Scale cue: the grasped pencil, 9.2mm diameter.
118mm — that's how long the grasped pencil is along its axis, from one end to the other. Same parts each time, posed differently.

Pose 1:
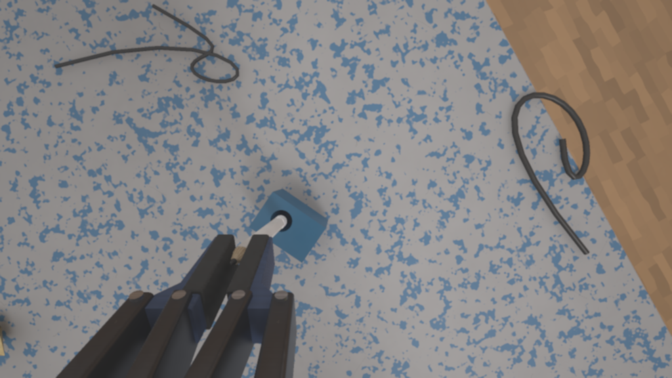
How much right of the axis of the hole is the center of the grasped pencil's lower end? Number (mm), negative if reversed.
0.0
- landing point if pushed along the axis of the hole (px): (281, 220)

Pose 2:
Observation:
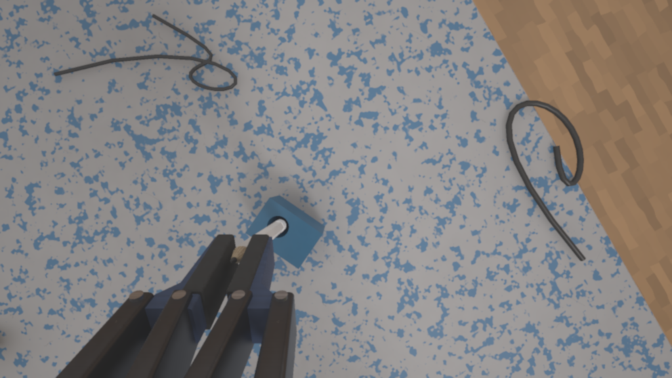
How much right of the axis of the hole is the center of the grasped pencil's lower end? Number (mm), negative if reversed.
+2.1
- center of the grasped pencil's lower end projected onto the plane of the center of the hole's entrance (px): (280, 225)

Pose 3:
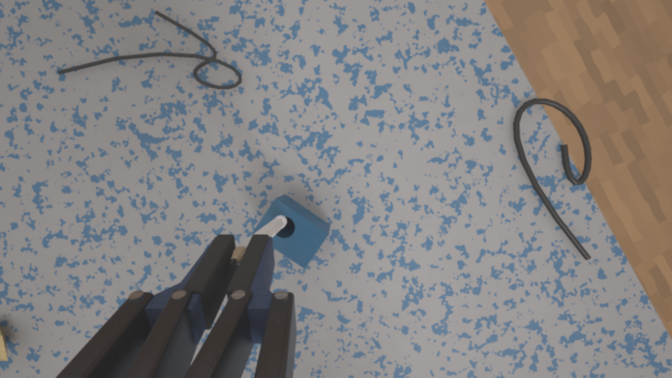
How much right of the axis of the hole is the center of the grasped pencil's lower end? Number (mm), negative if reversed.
-2.0
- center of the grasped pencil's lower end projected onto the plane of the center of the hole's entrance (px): (281, 220)

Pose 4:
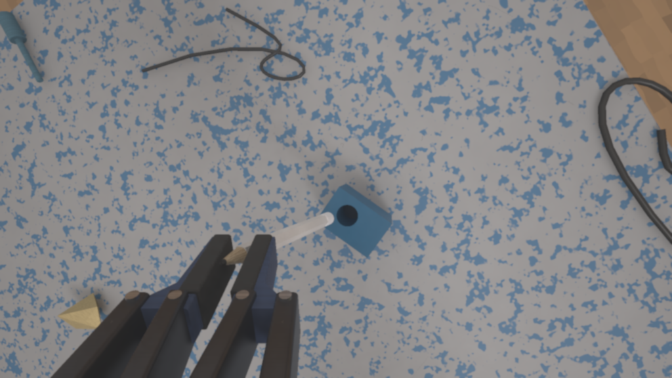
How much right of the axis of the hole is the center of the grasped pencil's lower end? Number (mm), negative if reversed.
-12.5
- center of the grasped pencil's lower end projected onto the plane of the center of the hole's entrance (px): (331, 215)

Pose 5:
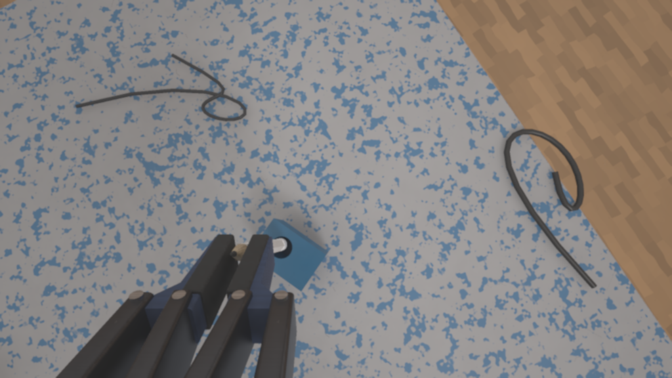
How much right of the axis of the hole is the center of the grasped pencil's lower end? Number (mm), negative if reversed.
-0.1
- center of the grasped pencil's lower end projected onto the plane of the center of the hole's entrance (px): (281, 244)

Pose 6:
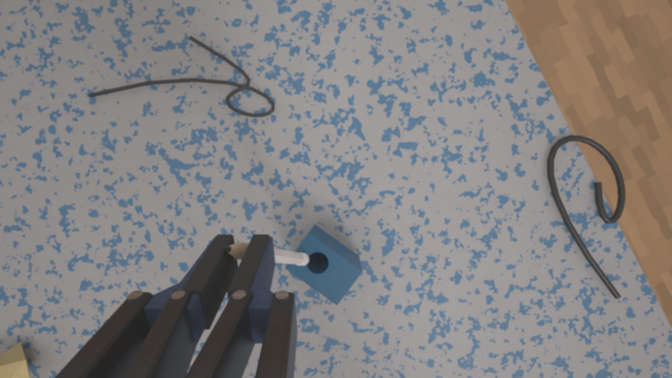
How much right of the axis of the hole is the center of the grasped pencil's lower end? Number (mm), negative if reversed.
-11.2
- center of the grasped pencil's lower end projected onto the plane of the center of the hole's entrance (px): (303, 258)

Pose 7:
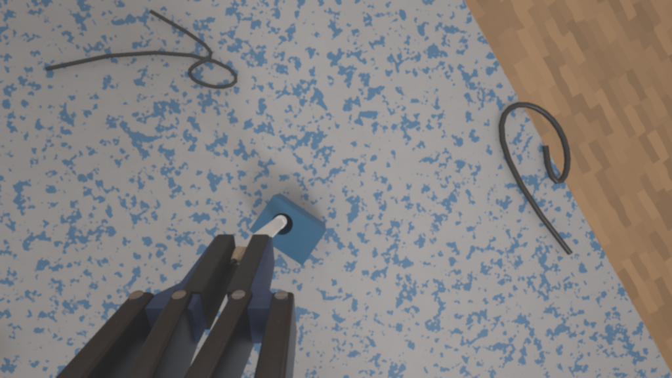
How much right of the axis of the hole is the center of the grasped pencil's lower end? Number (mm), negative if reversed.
-0.3
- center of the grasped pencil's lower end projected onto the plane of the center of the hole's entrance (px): (281, 220)
